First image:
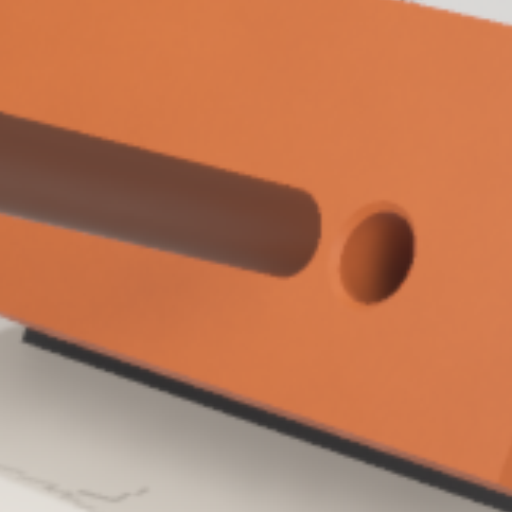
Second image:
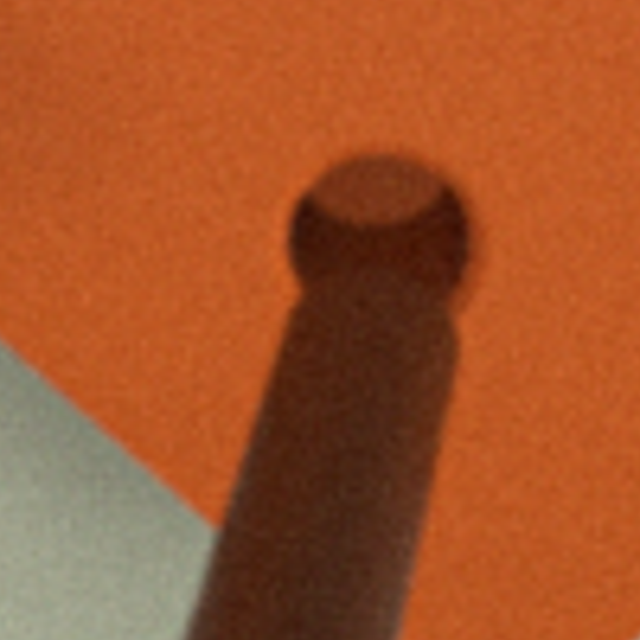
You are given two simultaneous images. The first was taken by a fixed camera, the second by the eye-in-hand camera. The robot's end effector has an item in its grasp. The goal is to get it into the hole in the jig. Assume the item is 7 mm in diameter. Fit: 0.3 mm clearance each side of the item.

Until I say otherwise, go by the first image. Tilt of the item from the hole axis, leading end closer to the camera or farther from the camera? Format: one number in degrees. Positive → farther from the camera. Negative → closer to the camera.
-1

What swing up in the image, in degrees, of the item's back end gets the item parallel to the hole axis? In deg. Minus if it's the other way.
8

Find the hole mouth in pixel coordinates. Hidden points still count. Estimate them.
(371, 255)

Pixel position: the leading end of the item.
(288, 232)

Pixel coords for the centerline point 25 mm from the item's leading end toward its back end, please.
(41, 172)

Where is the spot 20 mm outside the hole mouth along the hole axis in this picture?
(202, 179)

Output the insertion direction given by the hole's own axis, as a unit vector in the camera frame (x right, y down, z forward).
[0.60, 0.29, 0.74]

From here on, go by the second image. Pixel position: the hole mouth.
(378, 248)

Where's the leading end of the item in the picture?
(370, 349)

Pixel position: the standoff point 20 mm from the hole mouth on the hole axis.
(385, 404)

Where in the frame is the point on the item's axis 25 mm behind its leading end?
(295, 628)

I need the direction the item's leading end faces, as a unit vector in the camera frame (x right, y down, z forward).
[0.11, -0.45, 0.89]

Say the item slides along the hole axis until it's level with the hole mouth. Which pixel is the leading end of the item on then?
(368, 274)

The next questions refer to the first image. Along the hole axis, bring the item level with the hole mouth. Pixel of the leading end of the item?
(371, 269)
